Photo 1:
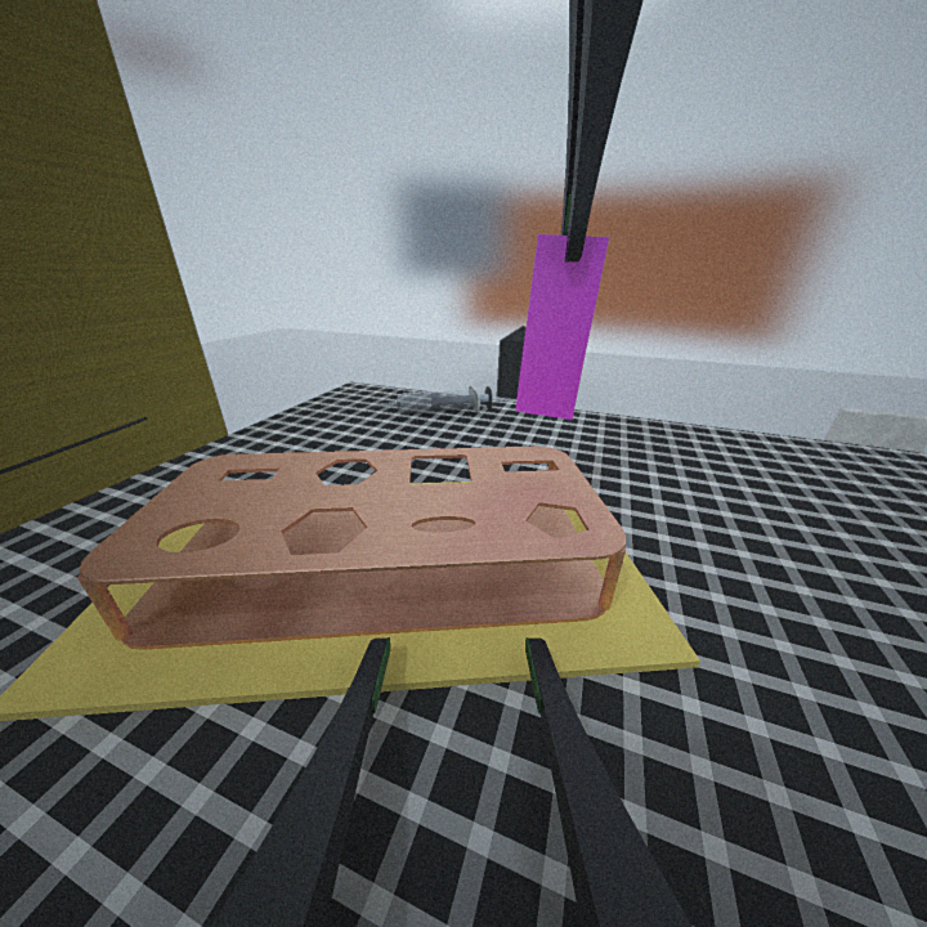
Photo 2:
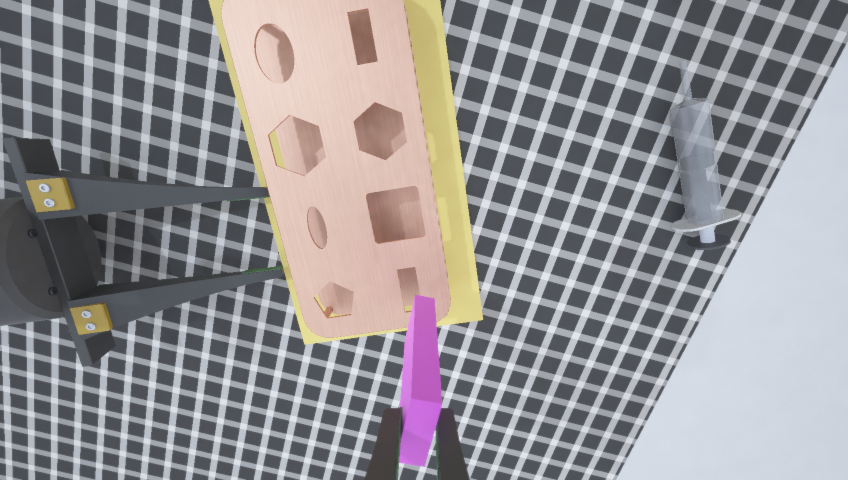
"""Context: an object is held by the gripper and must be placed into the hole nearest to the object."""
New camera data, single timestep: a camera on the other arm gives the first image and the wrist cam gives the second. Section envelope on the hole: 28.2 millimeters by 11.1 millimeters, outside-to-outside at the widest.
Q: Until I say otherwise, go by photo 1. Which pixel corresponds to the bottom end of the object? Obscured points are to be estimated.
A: x=544, y=412

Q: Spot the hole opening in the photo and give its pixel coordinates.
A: x=529, y=465

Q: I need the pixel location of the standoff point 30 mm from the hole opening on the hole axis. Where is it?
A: x=535, y=410

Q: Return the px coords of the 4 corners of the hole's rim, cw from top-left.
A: x=500, y=461, x=553, y=460, x=559, y=470, x=504, y=471

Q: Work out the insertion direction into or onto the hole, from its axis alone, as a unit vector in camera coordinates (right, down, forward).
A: [-0.01, 0.88, 0.47]

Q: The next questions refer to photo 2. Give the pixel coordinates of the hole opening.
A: x=409, y=290

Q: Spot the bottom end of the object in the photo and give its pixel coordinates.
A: x=419, y=319

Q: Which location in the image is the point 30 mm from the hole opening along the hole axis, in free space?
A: x=406, y=312

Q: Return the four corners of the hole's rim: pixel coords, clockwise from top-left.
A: x=396, y=269, x=415, y=266, x=422, y=310, x=404, y=312

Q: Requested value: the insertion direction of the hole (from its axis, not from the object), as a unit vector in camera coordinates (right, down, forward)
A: [0.02, -0.26, 0.97]

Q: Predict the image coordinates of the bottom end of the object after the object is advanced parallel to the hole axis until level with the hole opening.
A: x=420, y=298

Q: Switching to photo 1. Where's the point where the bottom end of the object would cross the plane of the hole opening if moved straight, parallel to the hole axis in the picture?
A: x=538, y=460

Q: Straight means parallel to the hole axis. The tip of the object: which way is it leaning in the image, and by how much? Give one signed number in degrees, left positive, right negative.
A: 2.5°

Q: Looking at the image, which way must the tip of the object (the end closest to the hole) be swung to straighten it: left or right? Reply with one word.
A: right

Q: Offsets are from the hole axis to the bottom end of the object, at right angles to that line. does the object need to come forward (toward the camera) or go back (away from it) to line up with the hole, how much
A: forward, 7 mm

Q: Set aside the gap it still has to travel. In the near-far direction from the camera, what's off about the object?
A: It's too far from the camera.

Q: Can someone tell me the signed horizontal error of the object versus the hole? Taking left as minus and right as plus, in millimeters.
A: +4 mm

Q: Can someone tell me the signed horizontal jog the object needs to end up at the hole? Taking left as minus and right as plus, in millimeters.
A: -4 mm

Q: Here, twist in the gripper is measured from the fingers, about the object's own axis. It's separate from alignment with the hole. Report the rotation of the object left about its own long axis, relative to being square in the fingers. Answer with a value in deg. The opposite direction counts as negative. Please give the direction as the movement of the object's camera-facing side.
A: 12.0

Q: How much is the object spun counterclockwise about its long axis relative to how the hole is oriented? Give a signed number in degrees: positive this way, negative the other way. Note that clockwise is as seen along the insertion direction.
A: -21.3

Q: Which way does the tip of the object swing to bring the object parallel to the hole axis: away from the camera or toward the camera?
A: Away

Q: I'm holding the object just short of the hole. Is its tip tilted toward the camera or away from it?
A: Toward the camera.

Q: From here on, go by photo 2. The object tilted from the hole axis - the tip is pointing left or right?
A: Left

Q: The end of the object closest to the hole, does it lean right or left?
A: It leans left.
